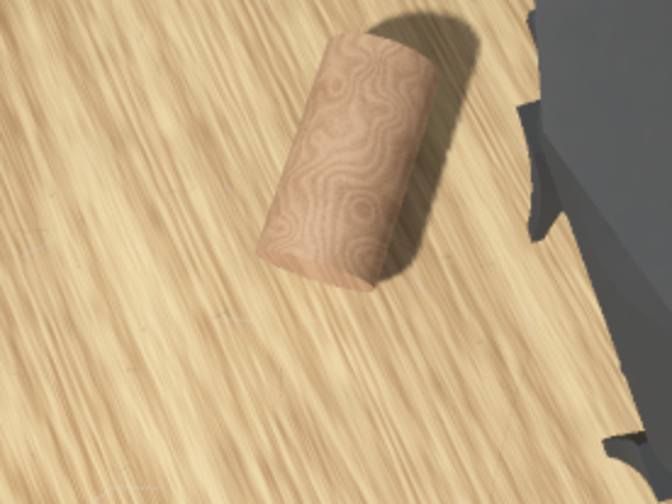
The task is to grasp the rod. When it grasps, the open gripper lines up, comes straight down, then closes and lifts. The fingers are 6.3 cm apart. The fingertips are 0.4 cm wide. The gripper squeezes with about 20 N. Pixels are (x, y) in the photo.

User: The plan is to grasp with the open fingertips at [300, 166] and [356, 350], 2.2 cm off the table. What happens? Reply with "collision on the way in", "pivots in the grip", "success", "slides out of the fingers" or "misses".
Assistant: collision on the way in
